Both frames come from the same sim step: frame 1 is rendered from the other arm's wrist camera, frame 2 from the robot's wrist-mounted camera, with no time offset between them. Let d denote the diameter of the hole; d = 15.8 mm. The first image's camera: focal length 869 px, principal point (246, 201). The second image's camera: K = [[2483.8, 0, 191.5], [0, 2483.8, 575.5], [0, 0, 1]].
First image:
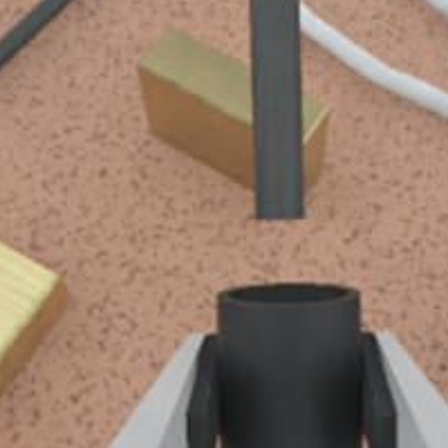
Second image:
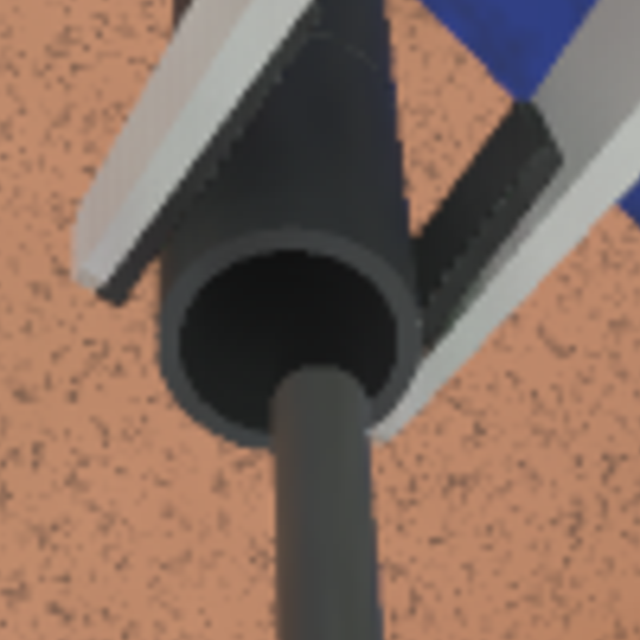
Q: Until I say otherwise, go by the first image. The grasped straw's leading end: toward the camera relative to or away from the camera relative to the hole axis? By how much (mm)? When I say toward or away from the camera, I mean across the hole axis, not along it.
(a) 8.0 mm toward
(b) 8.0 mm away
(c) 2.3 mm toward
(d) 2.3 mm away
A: c
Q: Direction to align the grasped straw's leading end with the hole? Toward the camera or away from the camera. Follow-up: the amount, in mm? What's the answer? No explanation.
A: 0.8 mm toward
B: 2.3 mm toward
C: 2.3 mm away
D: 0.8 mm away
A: C
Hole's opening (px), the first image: (288, 293)
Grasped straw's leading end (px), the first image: (280, 218)
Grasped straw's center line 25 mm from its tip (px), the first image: (274, 22)
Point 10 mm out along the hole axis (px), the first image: (286, 218)
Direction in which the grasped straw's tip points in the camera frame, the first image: [0.03, 1.00, 0.06]
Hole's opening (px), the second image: (288, 345)
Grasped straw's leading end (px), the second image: (319, 406)
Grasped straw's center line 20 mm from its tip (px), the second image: (328, 588)
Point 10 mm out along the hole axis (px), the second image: (290, 423)
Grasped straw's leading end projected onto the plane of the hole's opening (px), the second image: (316, 327)
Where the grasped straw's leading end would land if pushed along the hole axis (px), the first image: (281, 296)
